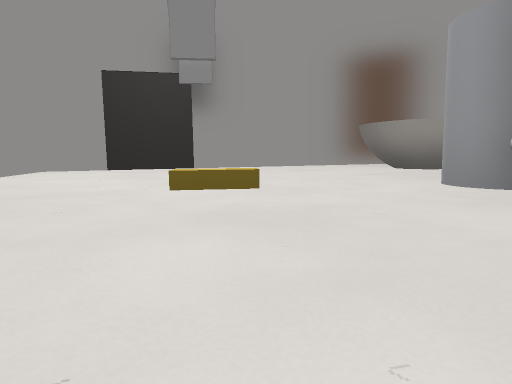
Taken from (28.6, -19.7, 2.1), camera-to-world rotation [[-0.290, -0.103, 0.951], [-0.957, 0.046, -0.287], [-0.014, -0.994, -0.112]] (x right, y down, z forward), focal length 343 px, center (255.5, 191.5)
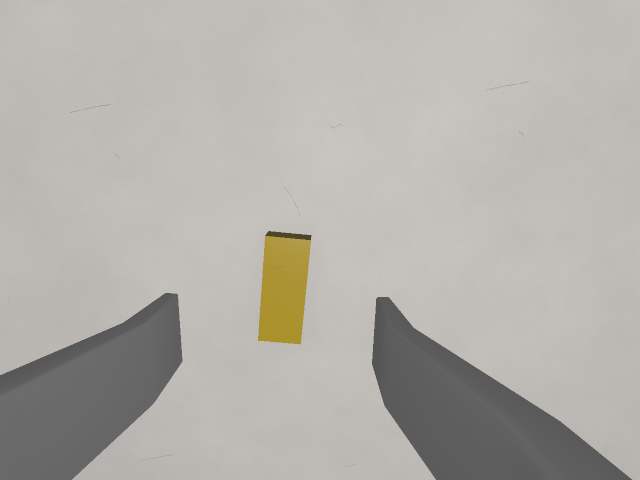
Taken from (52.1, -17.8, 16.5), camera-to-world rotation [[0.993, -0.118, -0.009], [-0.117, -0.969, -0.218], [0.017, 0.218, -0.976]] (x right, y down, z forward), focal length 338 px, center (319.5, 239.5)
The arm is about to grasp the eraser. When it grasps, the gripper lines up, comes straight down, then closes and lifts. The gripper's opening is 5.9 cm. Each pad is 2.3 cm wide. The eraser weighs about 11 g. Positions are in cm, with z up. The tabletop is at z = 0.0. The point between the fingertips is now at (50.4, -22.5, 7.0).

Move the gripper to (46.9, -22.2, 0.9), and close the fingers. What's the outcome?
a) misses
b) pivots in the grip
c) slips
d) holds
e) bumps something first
e

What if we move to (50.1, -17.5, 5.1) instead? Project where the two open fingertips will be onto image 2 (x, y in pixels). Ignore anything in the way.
(162, 160) and (342, 165)

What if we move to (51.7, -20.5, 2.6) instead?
(242, 230) and (382, 233)

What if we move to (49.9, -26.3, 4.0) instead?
(215, 379) and (356, 381)

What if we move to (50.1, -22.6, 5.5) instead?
(190, 312) and (359, 315)
